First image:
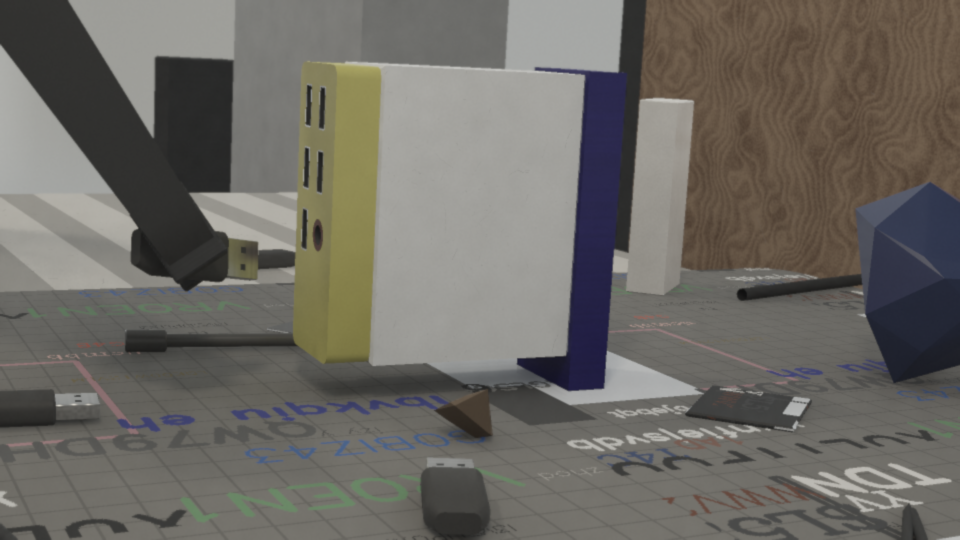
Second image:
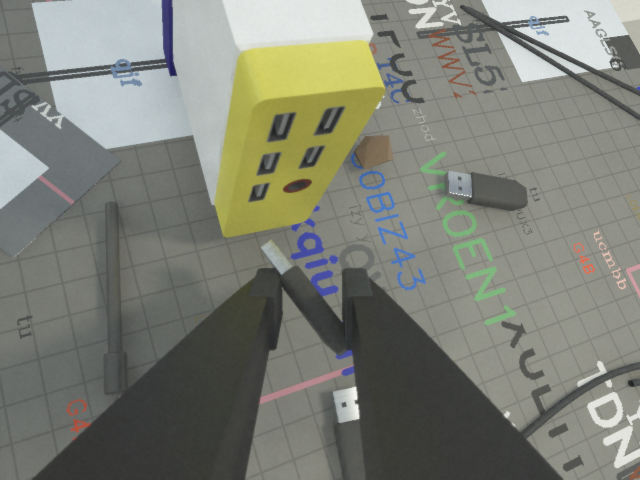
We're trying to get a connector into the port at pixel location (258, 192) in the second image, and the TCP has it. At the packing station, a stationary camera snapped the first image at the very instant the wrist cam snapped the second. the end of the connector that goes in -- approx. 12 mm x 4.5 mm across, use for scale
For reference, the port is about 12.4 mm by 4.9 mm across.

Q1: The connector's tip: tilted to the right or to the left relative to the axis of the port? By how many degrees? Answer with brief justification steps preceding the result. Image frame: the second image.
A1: Tip at [268, 248]
30 mm back along its center line: [323, 320]
If it were straight, that would be at [293, 336]
The difference has a component of 32.4 px to the right
At about 3.18 px/mm, that's 32.4 / 3.18 = 10.2 mm
Its tail end leans asin(10.2 / 30) = 20° that way, so its tip points to the left
So: 20° left

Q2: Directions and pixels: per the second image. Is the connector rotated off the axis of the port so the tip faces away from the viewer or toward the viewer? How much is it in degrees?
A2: 5° away

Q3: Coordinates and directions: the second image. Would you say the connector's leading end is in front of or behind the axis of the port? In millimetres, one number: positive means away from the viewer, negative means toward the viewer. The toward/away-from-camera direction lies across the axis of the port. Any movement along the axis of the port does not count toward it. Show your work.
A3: The second image: tip at [268, 248], port at [258, 192]
The first image: tip at [254, 261], port at [304, 229]
Let g be the gap along the axis, d the offset away from the second image's camera, and s the offset to the right in the second image
s ≈ -2.0 mm
In the second image it looks 18.6 mm out along the axis: 0.93 g + 0.38 d = 18.6
In the first image it looks 9.9 mm across the axis (down is positive): 0.99 d - 0.11 s = 9.9
Solving: g = 16.0 mm, d = 9.8 mm
So: 9.8

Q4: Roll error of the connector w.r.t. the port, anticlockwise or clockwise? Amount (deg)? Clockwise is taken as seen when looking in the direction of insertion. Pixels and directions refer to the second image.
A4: 16° anticlockwise
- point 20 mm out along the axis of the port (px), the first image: [242, 229]
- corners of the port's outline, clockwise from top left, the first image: [303, 208], [307, 210], [306, 249], [301, 247]
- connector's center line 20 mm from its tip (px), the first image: [199, 254]
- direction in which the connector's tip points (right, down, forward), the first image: [0.71, 0.09, 0.70]
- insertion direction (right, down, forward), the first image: [0.91, -0.02, 0.42]
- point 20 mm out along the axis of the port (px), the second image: [275, 250]
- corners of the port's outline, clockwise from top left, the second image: [253, 185], [269, 182], [263, 199], [248, 201]
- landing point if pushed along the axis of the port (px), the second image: [255, 204]
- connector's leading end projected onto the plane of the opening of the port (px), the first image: [304, 260]

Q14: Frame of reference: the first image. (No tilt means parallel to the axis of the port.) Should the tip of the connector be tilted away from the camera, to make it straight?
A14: No

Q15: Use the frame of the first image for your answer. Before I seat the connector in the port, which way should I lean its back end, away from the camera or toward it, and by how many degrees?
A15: Away from the camera, by 19 degrees.

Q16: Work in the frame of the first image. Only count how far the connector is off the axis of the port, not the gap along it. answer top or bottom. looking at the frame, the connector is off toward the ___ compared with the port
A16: bottom

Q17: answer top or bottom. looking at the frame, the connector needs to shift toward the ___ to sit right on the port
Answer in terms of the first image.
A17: top
